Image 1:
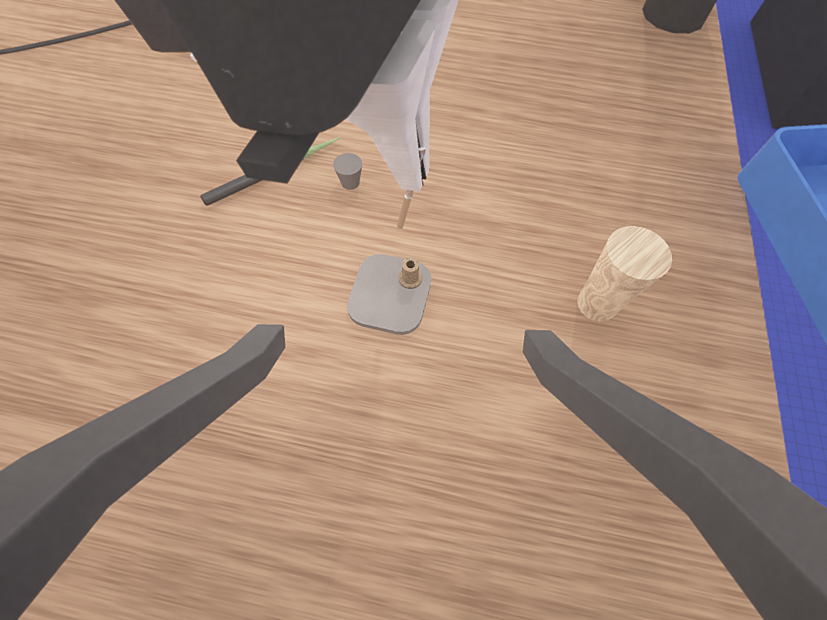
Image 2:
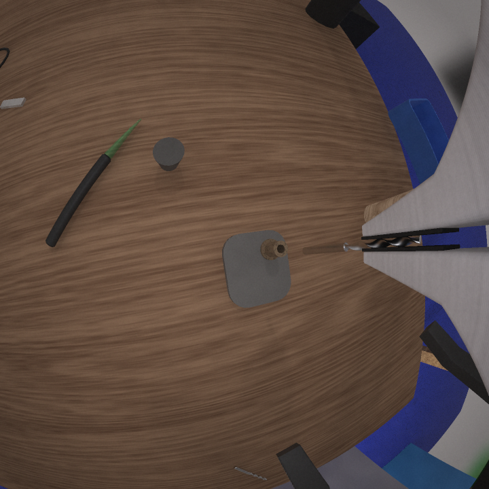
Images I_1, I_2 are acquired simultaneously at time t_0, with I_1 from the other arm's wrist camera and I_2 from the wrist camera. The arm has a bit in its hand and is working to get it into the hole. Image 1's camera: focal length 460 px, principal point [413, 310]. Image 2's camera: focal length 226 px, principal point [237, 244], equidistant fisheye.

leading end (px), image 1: [400, 226]
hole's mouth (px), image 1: [410, 264]
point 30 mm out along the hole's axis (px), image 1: [411, 230]
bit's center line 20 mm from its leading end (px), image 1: [407, 199]
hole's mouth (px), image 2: [281, 248]
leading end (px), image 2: [304, 250]
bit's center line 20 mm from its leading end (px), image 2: [341, 247]
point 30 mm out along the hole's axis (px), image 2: [311, 247]
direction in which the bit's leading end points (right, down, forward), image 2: [-0.43, 0.08, 0.90]
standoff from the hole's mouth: 32.4 mm
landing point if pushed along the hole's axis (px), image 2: [272, 252]
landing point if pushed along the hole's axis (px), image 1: [400, 263]

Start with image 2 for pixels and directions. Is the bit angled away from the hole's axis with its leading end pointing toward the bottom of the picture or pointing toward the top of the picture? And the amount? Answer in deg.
2.0° down

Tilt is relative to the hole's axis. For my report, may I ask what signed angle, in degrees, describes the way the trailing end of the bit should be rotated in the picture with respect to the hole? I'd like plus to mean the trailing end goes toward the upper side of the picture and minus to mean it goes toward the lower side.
-2.0°

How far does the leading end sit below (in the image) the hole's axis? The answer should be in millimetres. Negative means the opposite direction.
1.5

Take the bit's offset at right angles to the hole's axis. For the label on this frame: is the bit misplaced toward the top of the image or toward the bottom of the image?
Bottom

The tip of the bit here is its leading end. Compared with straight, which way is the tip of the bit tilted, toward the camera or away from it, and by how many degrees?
Toward the camera, 9.8°

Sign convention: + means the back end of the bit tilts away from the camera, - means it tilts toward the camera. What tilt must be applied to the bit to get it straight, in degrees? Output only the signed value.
-9.8

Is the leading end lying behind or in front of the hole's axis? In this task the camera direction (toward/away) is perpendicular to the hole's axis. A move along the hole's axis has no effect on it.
in front

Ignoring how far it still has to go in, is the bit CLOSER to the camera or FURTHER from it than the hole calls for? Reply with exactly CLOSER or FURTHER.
CLOSER
